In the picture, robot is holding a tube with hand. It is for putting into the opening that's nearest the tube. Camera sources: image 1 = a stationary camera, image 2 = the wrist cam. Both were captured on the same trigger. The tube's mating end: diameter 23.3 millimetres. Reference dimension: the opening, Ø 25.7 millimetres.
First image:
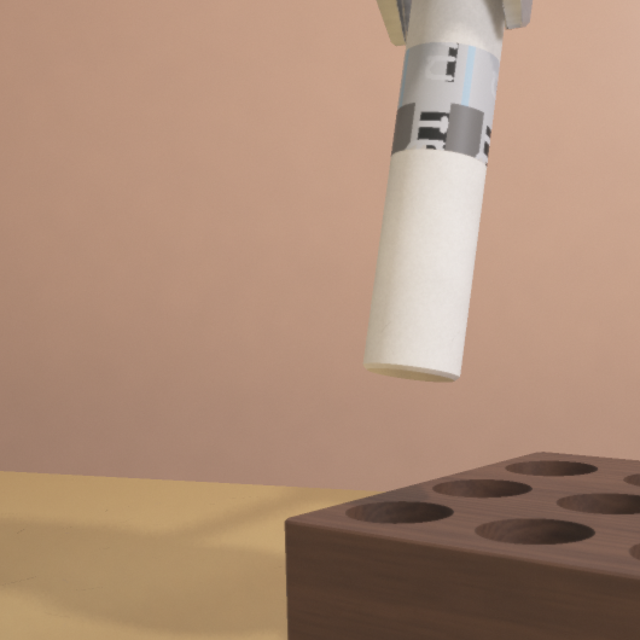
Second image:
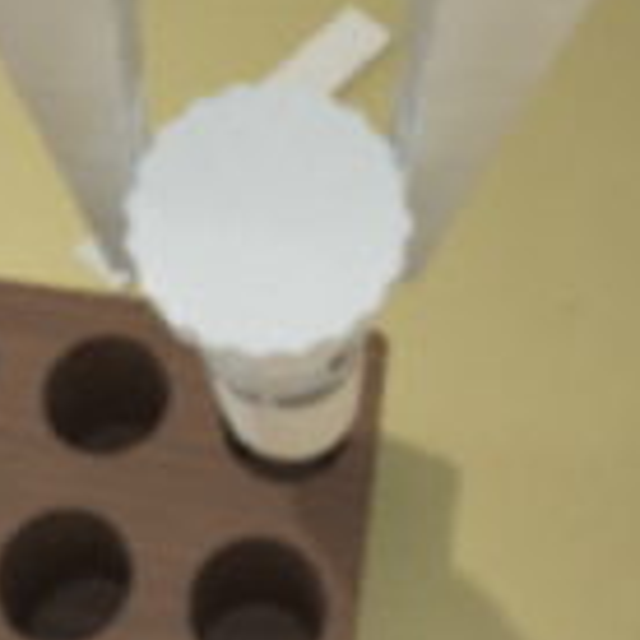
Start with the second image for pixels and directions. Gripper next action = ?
Tilt the tube's rear end 13.8 deg farther from the camera, pivoting on its tip. Shift the tube 7.5 mm farther from the camera. Then slide it straight in.
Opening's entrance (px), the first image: [399, 512]
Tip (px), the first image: [410, 375]
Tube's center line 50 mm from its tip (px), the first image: [437, 172]
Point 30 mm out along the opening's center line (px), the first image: [396, 385]
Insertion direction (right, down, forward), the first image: [0.03, 1.00, 0.08]
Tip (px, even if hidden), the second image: [290, 390]
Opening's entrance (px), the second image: [286, 420]
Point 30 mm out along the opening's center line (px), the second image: [289, 355]
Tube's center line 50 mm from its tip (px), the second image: [282, 329]
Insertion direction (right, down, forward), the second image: [-0.01, 0.56, 0.83]
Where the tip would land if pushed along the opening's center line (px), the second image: [287, 456]
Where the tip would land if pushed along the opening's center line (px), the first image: [413, 506]
